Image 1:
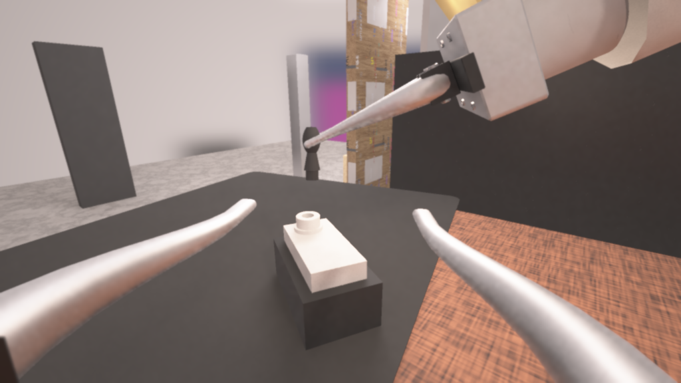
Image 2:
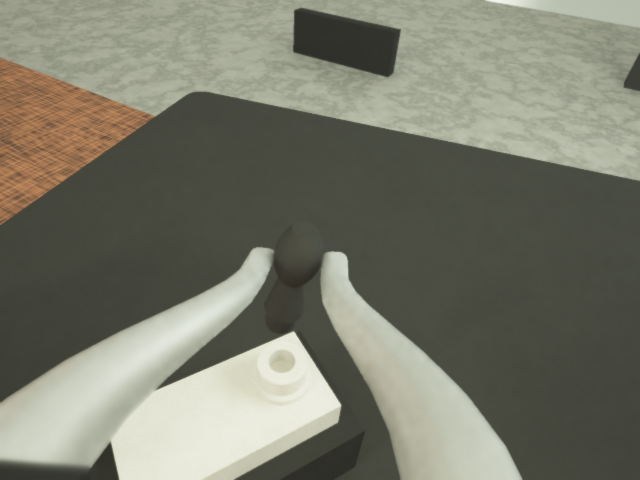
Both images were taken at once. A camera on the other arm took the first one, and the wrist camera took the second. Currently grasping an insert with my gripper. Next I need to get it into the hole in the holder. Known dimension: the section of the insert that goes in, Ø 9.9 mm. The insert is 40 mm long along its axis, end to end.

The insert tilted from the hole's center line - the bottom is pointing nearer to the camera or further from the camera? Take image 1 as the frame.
nearer
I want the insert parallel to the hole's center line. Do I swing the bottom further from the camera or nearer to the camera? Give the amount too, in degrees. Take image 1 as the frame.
further, 10°
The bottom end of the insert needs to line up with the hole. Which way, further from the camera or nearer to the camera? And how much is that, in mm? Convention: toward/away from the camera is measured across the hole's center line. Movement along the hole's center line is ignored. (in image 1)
further, 1.9 mm
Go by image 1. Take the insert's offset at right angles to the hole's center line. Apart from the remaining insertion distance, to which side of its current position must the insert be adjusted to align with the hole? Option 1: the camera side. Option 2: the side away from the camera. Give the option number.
2
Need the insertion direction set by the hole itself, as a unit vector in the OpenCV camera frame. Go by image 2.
[-0.05, 0.76, 0.65]
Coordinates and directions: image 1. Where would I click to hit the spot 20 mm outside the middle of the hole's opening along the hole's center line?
(306,191)
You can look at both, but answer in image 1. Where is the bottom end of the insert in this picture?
(312,179)
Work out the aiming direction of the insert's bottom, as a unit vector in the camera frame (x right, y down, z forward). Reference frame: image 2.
[-0.22, 0.75, 0.62]
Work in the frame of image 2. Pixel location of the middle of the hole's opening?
(281,361)
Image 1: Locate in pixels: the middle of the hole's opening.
(307,215)
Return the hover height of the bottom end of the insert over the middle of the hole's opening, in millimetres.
29.8 mm
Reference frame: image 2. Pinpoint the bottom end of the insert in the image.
(279,322)
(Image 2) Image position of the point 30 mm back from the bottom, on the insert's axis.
(298,255)
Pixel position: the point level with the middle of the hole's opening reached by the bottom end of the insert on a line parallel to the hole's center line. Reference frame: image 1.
(313,216)
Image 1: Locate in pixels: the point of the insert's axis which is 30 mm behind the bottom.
(311,140)
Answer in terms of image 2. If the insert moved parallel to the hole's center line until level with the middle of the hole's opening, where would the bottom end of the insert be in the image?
(279,372)
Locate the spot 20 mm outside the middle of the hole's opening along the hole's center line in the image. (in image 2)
(282,328)
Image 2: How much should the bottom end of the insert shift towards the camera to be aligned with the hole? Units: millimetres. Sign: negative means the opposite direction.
-4.9
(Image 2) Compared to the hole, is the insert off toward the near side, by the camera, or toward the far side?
Toward the near side, 4.9 mm.
